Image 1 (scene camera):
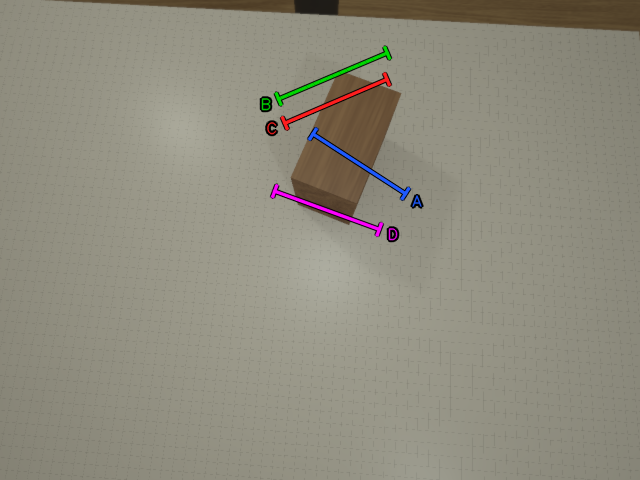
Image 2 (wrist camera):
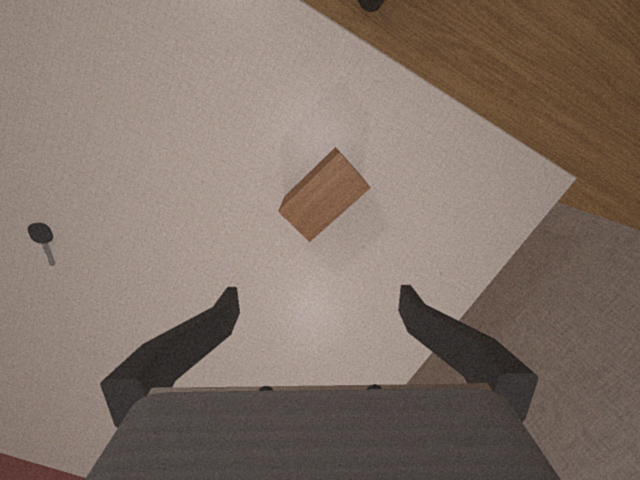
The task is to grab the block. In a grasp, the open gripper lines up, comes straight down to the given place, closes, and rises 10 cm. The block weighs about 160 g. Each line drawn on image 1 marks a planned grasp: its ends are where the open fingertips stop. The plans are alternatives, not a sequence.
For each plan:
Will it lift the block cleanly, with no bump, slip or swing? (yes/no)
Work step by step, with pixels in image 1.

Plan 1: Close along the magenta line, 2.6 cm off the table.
Open fingertips: (274, 191) and (379, 229)
Way in: clear.
The fingers overlap it by 4.0 cm from their tips.
Width at the pads: 4.6 cm
Once gripped, the pads press on it head-on.
Weight: about 160 g
Center of mass: (344, 154), 4.2 cm horizontally from the middle of where it's gripped
The pads can hold that.
Answer: yes

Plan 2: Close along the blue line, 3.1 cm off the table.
Open fingertips: (313, 134) and (405, 193)
Way in: clear.
The fingers overlap it by 3.6 cm from their tips.
Width at the pads: 4.8 cm
Once gripped, the pads press on it about 5° from head-on.
Weight: about 160 g
Center of mass: (344, 154), 0.1 cm horizontally from the middle of where it's gripped
The pads can hold that.
Answer: yes
